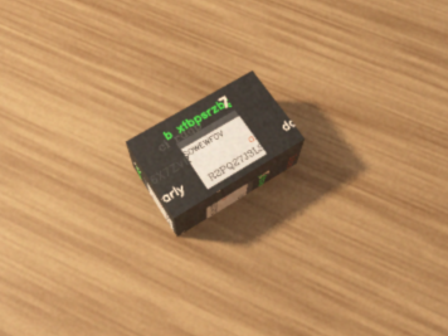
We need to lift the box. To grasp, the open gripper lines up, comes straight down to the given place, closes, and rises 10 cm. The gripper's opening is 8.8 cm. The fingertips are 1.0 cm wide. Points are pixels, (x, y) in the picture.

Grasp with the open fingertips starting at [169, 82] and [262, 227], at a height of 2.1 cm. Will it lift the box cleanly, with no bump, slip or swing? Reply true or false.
true
